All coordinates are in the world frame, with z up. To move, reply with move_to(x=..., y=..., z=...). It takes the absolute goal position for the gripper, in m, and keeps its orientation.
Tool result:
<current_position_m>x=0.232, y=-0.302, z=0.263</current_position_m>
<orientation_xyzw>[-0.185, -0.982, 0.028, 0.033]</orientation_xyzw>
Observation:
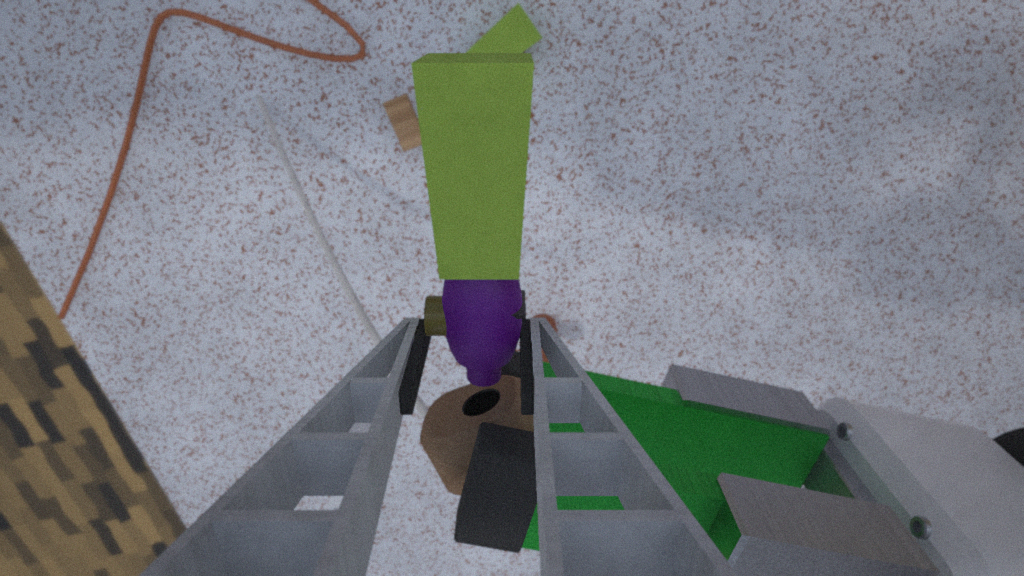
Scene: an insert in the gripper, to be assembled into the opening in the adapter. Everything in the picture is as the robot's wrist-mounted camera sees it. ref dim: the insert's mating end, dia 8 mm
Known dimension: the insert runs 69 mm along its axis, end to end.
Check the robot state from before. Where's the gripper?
x=0.232, y=-0.302, z=0.263
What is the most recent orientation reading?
[-0.185, -0.982, 0.028, 0.033]
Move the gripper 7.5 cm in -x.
move_to(x=0.157, y=-0.302, z=0.263)
